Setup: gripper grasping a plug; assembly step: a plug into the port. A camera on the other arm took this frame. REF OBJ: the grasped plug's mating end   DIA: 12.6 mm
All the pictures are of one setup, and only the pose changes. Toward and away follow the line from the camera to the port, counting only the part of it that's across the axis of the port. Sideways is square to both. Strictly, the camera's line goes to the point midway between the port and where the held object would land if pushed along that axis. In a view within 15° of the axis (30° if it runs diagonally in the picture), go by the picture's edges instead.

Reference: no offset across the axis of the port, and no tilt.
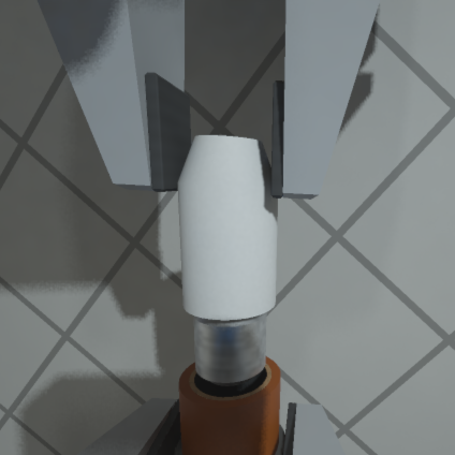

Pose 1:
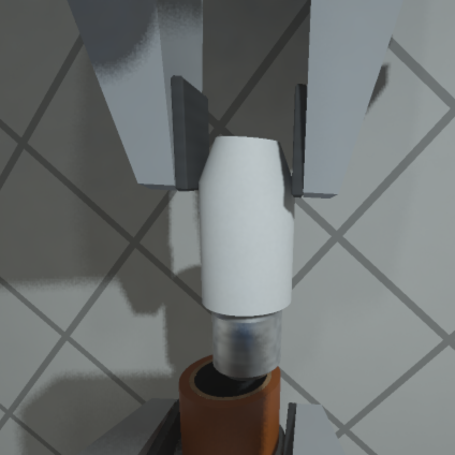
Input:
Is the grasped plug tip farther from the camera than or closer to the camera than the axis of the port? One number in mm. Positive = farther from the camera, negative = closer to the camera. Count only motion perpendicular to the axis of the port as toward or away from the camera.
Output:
1
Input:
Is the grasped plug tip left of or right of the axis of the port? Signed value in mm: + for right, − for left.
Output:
3
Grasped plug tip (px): [247, 367]

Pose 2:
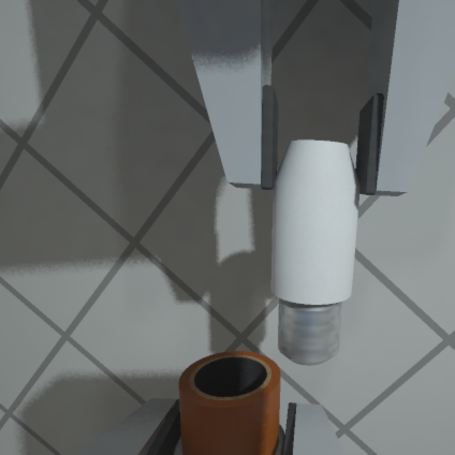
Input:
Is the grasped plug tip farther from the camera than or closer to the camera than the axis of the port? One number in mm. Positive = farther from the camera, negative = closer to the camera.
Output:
5
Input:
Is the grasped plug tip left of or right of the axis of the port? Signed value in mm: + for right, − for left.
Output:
15
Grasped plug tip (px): [308, 354]

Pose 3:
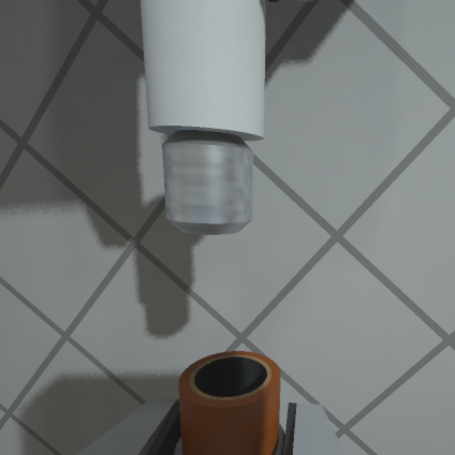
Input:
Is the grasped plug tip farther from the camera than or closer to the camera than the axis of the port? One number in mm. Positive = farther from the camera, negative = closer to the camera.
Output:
-4
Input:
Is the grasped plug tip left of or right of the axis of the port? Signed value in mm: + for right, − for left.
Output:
-3
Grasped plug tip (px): [211, 230]

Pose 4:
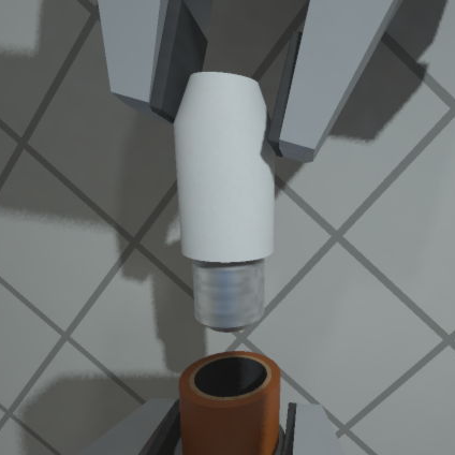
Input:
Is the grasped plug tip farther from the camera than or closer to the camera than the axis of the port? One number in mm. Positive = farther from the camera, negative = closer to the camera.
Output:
3
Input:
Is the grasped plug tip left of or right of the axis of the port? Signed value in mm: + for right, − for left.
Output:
0
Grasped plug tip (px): [230, 321]

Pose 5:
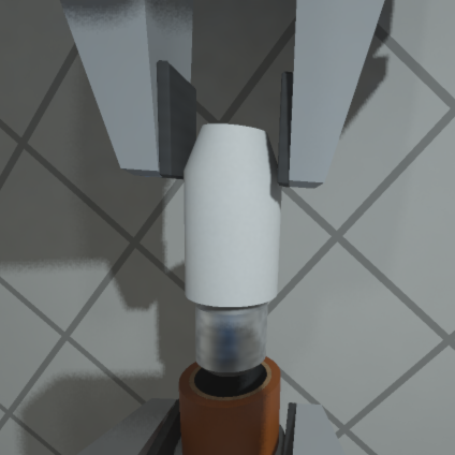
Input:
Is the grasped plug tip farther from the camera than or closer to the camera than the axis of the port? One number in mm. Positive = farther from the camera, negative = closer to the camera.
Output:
0
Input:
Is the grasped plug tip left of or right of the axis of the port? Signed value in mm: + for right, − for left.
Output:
0
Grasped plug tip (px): [231, 364]

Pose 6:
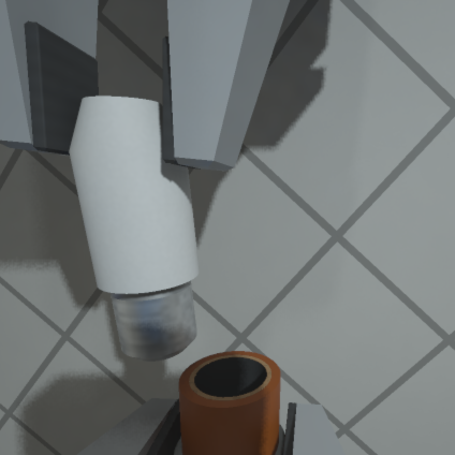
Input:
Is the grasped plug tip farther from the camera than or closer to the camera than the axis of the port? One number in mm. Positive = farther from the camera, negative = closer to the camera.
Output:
4
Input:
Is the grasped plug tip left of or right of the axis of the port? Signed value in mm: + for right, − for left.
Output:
-12
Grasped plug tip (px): [162, 347]

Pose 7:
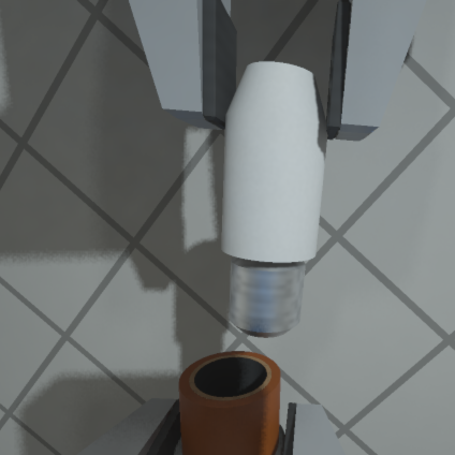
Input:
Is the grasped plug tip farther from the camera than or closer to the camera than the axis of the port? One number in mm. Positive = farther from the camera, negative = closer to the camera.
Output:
-2
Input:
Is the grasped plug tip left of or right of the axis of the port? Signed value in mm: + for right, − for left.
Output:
6
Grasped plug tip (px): [264, 326]
